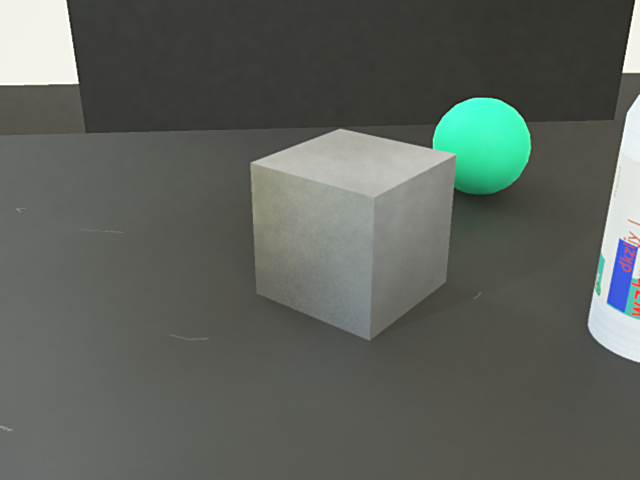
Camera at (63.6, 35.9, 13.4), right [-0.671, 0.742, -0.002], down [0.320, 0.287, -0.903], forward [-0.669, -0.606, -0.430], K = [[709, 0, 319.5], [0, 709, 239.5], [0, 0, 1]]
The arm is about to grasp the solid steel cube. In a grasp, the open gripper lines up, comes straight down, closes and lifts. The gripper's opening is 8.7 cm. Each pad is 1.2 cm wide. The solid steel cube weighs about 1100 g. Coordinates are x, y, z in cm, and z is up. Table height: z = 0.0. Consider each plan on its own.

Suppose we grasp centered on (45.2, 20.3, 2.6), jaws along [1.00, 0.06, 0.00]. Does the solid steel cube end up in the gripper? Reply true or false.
true

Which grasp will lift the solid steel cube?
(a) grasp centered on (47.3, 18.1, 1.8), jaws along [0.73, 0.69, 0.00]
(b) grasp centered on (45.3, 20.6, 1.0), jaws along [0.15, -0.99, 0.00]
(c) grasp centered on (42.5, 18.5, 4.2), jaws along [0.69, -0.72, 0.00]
(b)

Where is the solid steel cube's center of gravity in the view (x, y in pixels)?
(353, 225)
